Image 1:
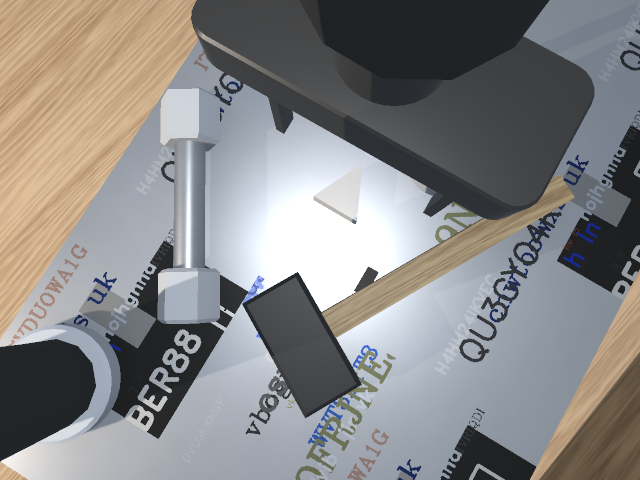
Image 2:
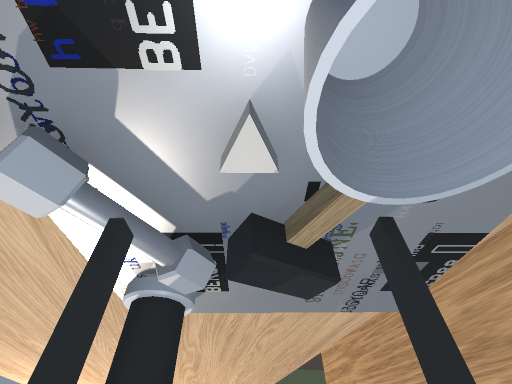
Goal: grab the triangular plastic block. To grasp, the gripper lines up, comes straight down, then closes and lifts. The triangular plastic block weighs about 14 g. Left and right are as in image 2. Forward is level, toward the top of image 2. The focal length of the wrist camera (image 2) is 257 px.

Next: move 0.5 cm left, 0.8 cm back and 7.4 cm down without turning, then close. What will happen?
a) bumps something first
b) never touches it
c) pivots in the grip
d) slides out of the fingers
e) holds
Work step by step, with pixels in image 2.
Open fingertips: [163, 142] and [325, 142]
Their height above the table: 0.5 cm
Way in: clear.
The fingers overlap it by 1.3 cm from their tips.
Width at the pads: 3.1 cm
Once gripped, the pads press on it about 25° from head-on.
Weight: about 14 g
Center of mass: [249, 147], 0.1 cm horizontally from the middle of where it's gripped
The pads can hold that.
Answer: e

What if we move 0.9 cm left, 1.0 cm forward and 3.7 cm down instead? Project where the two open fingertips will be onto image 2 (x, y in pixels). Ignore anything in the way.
[130, 155] and [338, 155]

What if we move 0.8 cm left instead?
[111, 224] and [354, 223]

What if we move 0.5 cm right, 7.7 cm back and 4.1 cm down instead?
[189, 242] and [329, 241]

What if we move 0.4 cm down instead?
[133, 216] and [369, 215]

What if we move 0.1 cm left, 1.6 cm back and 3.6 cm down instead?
[158, 191] and [342, 190]

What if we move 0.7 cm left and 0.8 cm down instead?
[121, 211] and [352, 210]

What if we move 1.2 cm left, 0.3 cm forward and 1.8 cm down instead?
[114, 190] and [337, 190]
